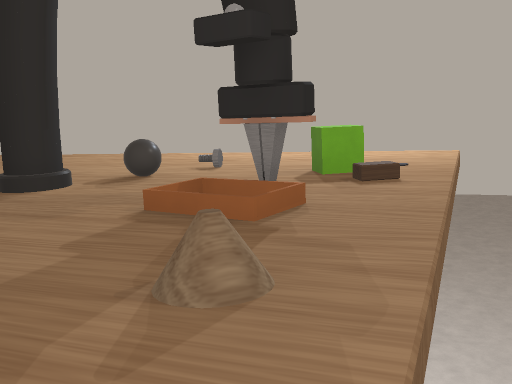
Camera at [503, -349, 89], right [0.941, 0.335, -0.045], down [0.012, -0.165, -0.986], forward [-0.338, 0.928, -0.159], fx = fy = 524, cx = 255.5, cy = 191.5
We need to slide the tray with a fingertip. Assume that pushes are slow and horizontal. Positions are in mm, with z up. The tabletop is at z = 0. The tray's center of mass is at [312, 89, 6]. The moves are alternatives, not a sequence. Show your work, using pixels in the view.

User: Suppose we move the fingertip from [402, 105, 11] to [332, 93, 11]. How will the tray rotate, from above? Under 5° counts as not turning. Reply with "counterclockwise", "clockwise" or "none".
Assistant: Center of mass: [224, 200]
Path: [323, 193] to [245, 194]
The line of the push goes through the center of mass.
That leaves almost no lever to turn it.
Answer: none

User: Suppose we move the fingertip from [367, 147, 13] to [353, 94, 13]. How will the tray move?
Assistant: Center of mass: [224, 200]
Path: [298, 183] to [267, 191]
Looking along the push, its line passes 38 mm left of the center of mass.
Pushing on the left turns it clockwise.
Answer: It slides, and turns clockwise by about 20° (seen from above).

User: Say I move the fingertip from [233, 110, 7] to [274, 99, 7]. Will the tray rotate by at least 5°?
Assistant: Center of mass: [224, 200]
Path: [160, 193] to [192, 196]
The line of the push goes through the center of mass.
That leaves almost no lever to turn it.
Answer: No

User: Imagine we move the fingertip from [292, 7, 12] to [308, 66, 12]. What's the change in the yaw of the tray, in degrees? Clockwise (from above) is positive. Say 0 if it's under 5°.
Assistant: Center of mass: [224, 200]
Path: [159, 210] to [208, 197]
Looking along the push, its line passes 1 mm right of the center of mass.
That leaves almost no lever to turn it.
Answer: 0

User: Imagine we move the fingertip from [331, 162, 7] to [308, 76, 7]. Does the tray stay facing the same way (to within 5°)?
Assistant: Center of mass: [224, 200]
Path: [268, 186] to [214, 201]
Looking along the push, its line passes 1 mm right of the center of mass.
That leaves almost no lever to turn it.
Answer: Yes
